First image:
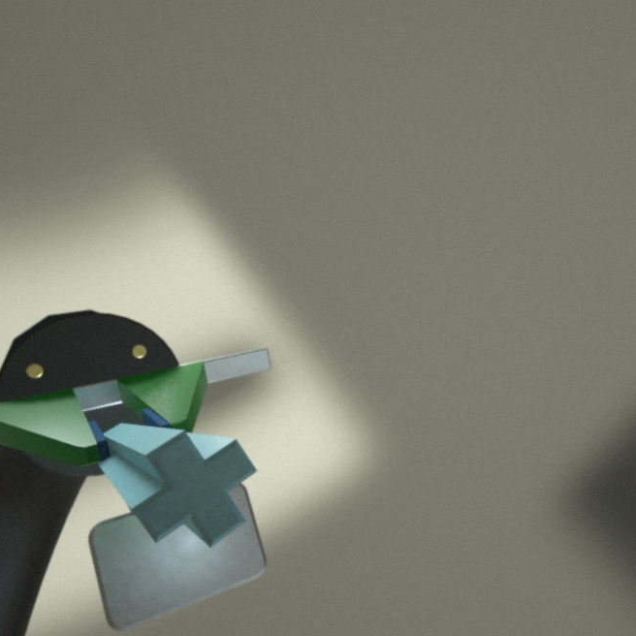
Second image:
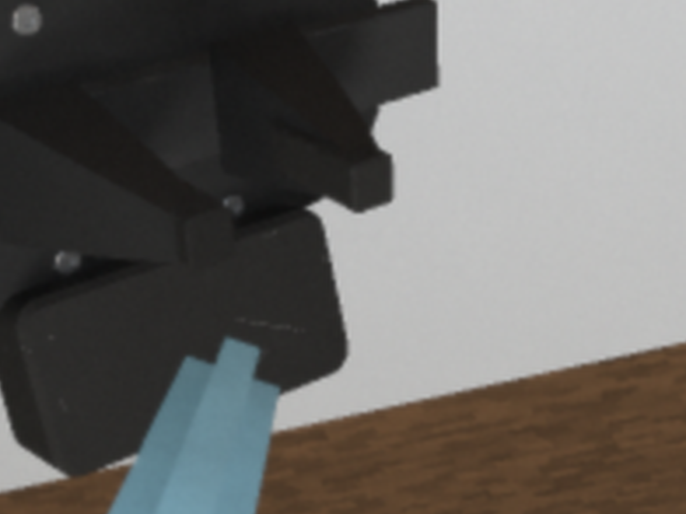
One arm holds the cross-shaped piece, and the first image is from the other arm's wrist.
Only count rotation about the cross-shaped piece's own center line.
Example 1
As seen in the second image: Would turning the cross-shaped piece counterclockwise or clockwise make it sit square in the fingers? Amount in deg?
counterclockwise, 20°
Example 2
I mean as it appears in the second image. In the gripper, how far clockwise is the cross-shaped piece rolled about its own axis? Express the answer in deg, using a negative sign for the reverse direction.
+20
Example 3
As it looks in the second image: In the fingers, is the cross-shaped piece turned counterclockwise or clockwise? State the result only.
clockwise
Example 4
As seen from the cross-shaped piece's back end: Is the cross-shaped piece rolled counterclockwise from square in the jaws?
no
